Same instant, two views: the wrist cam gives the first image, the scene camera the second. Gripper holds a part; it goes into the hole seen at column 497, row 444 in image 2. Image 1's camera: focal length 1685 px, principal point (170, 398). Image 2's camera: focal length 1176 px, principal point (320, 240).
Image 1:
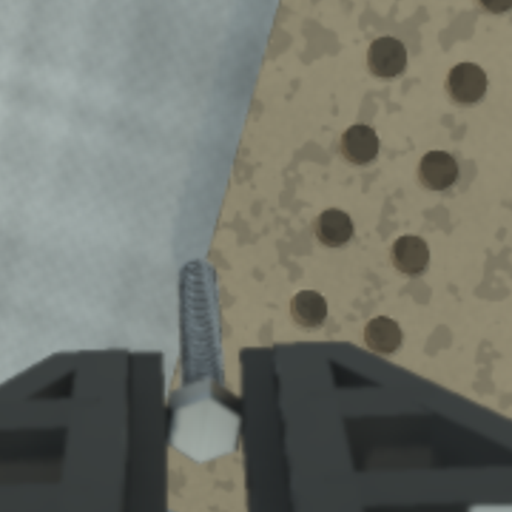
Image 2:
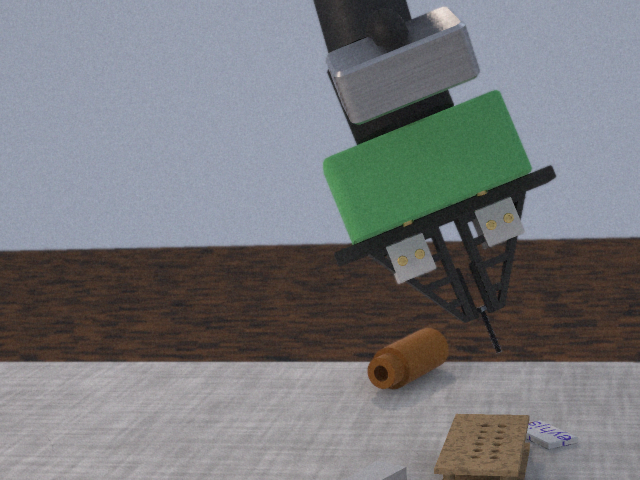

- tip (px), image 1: (197, 275)
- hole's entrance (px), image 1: (358, 144)
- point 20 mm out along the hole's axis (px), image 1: (306, 180)
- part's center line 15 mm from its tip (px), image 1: (201, 378)
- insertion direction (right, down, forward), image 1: [0.32, -0.28, 0.90]
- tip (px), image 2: (499, 352)
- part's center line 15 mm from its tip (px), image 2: (486, 320)
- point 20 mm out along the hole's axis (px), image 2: (495, 400)
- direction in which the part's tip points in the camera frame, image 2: [0.37, 0.92, -0.07]
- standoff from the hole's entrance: 40.5 mm
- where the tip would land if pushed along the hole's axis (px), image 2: (502, 441)
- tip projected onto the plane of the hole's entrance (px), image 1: (327, 181)

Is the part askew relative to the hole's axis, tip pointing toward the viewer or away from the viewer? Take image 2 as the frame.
toward

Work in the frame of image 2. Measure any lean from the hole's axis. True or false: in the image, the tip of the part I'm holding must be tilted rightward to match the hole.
False

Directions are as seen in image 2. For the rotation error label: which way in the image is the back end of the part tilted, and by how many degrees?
Left, 21°

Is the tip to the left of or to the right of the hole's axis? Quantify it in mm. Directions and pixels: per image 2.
2.2 mm right

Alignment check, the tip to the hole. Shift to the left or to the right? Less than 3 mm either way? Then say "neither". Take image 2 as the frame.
neither

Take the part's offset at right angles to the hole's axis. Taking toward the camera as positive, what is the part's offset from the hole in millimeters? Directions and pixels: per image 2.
-4.1 mm

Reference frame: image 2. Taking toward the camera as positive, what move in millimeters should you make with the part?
4.1 mm

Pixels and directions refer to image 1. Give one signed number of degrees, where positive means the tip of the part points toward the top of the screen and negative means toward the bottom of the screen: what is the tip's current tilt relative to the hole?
13

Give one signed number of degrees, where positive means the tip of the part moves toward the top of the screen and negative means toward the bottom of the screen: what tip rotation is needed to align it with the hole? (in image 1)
-13
